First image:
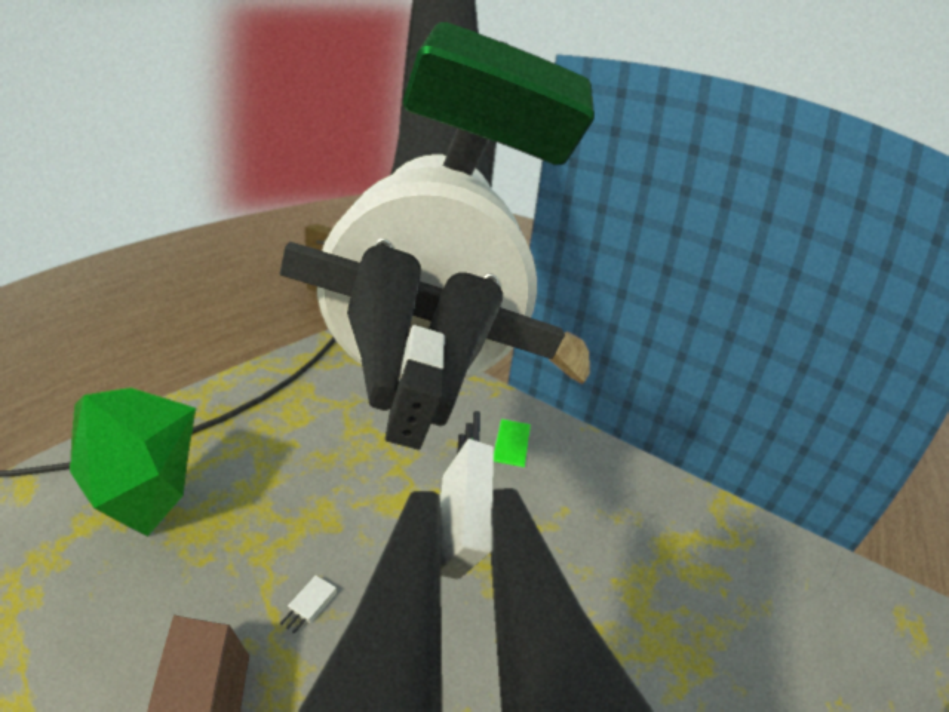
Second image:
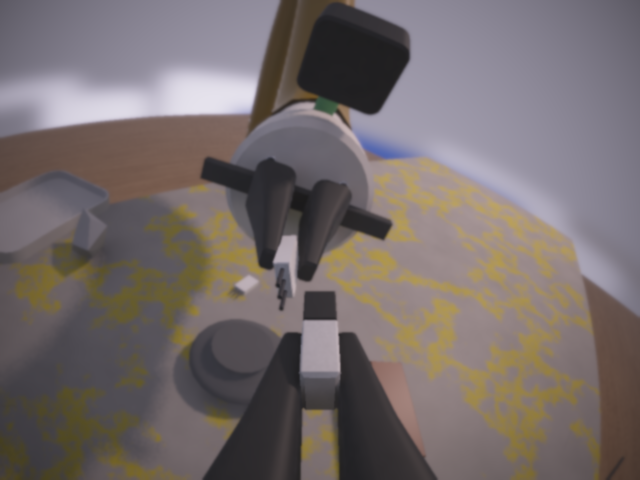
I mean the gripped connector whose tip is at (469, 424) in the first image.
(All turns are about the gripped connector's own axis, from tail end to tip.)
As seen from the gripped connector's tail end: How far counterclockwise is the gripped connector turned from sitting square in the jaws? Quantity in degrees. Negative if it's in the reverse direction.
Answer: -24.5

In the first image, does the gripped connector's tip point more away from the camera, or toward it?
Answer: away

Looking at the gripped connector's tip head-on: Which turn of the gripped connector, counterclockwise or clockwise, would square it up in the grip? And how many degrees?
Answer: clockwise, 24.5°

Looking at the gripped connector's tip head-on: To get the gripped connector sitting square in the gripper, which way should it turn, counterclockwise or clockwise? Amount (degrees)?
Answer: clockwise, 24.5°

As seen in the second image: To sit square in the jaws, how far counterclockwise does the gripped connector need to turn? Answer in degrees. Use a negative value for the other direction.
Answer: -24.5
